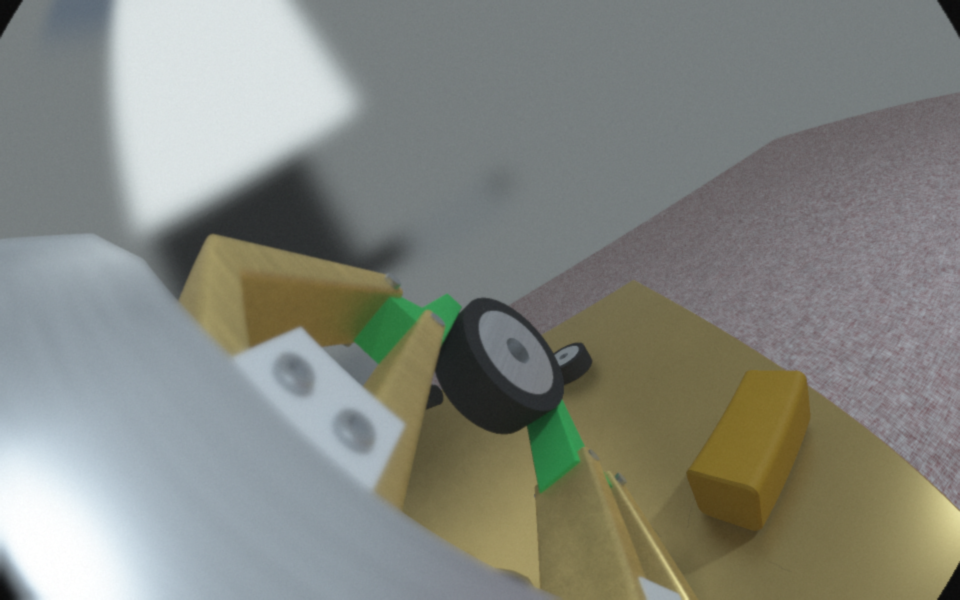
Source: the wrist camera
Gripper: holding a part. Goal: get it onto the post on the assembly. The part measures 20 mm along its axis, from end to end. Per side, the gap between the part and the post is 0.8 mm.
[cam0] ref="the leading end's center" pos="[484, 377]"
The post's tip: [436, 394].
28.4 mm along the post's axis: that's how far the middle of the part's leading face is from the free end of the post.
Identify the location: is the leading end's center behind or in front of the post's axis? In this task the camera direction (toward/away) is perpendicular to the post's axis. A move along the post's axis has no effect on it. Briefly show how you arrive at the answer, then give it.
Leading end at [484, 377], post at [436, 394]
Gap along the axis ≈ 28.4 mm
Pushed straight on, it lands at [434, 398]
Its miss has a component of 3.3 px toward the viewer
Scale that way ≈ 1.45 px/mm
Offset = 3.3 / 1.45 = 2.3 mm
Answer: in front
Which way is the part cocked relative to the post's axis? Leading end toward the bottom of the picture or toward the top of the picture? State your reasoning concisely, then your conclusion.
Leading end at [484, 377]
10 mm back along its center line: [500, 364]
If it were straight, that would be at [504, 369]
The difference has a component of 5.7 px toward the top of the picture
At about 2.6 px/mm, that's 5.7 / 2.6 = 2.2 mm
Its back end leans asin(2.2 / 10) = 13° that way, so its leading end points toward the bottom of the picture
Answer: down
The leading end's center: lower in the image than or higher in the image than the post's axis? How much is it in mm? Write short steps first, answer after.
Leading end at [484, 377], post at [436, 394]
Gap along the axis ≈ 28.4 mm
Pushed straight on, it lands at [434, 398]
Its miss has a component of 3.0 px toward the bottom of the picture
Scale that way ≈ 2.23 px/mm
Offset = 3.0 / 2.23 = 1.3 mm
Answer: 1.3 mm lower
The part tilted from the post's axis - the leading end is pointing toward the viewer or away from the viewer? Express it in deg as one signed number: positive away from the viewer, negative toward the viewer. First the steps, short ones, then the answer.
If it were straight, the part would be seen about 58° from end-on
It's seen about 54° from end-on
Its back end leans 58 - 54 = 4° toward the viewer, so its leading end points away from the viewer
Answer: 4
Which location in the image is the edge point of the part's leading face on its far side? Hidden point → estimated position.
[513, 363]
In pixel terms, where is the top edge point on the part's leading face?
[451, 327]
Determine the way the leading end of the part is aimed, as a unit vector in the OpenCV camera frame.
[-0.62, 0.63, 0.46]
